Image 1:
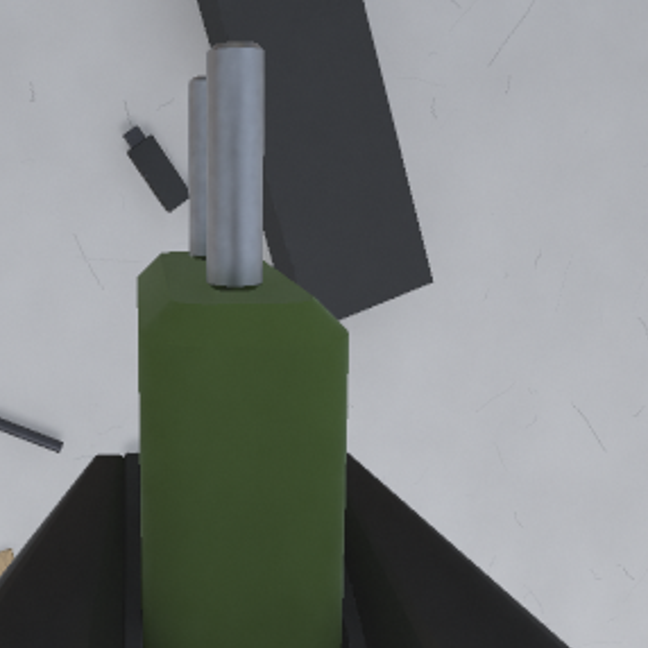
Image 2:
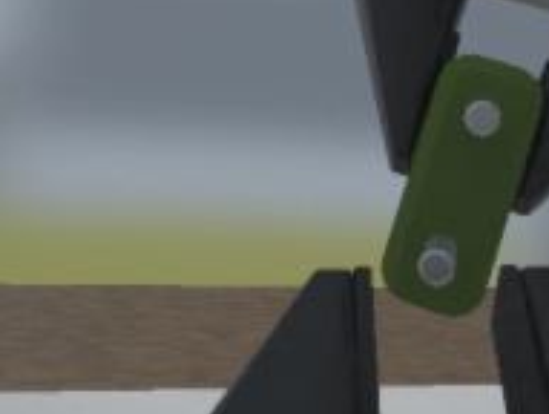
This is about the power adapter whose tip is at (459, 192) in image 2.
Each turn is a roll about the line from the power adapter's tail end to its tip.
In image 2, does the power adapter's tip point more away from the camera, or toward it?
Toward
